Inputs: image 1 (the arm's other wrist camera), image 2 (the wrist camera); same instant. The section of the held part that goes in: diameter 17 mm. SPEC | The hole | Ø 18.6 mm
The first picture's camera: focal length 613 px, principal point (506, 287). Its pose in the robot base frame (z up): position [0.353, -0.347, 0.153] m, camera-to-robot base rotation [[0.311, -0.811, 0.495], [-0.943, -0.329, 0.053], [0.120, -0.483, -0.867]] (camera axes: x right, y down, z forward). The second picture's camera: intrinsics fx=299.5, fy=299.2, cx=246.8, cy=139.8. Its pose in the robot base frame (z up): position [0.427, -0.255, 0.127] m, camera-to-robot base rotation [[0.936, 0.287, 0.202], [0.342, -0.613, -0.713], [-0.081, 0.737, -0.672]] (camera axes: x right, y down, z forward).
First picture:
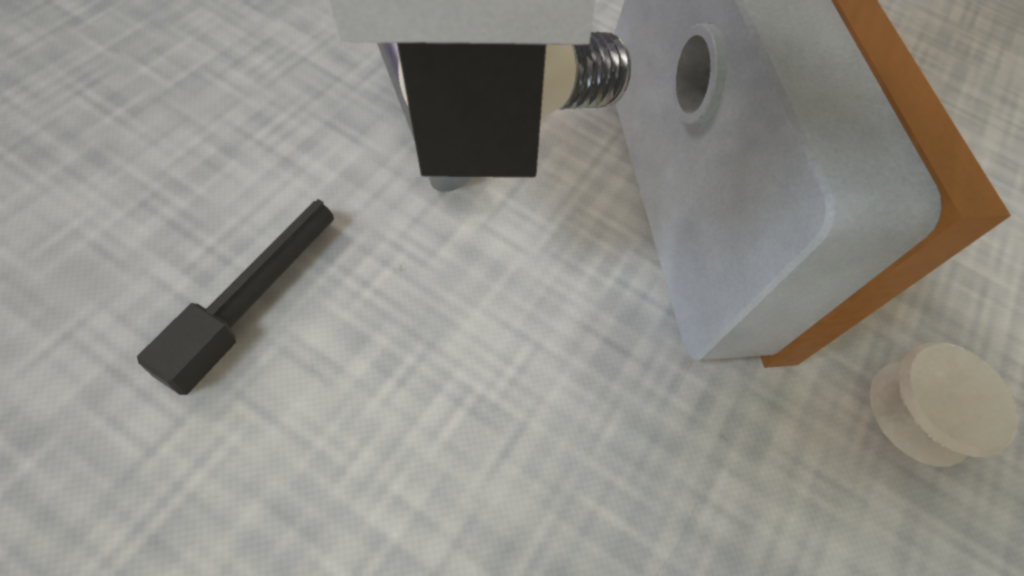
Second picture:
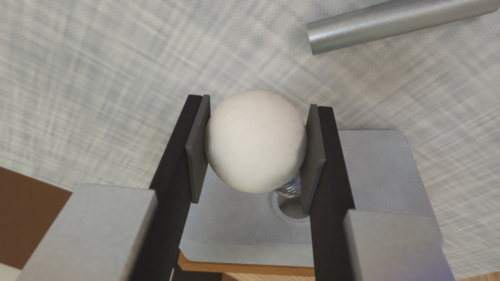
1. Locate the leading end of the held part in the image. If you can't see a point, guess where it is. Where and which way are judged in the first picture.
(607, 70)
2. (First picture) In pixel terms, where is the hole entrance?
(692, 75)
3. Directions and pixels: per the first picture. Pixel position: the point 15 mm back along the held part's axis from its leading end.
(557, 70)
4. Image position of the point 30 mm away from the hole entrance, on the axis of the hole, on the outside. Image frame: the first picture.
(576, 74)
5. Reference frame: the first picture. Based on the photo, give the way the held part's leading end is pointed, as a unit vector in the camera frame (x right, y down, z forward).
[0.82, -0.19, 0.53]
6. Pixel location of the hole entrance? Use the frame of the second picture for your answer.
(297, 200)
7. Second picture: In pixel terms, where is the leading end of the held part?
(291, 178)
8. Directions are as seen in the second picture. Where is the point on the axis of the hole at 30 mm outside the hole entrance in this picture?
(299, 161)
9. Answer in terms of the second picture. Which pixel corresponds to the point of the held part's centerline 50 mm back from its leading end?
(235, 120)
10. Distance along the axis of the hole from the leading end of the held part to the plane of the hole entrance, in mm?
23.9 mm
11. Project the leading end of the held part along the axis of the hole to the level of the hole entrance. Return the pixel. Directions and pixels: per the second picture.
(290, 208)
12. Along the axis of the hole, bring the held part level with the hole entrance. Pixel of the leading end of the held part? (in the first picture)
(701, 71)
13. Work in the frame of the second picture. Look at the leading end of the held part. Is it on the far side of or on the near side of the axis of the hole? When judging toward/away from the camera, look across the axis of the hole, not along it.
near side
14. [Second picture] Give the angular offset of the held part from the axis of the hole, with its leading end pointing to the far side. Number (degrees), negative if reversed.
18
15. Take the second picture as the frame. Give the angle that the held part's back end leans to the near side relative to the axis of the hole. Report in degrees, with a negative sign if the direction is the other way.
18
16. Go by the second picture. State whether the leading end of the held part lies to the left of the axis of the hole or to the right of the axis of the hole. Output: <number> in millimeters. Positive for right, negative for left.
-2.9
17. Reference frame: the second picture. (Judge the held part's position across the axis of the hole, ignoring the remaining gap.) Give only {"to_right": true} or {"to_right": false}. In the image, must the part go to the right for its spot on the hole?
{"to_right": true}
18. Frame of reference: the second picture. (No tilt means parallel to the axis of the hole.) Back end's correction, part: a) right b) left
a
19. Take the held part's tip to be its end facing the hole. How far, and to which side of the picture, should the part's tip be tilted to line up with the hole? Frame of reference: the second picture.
17° to the left
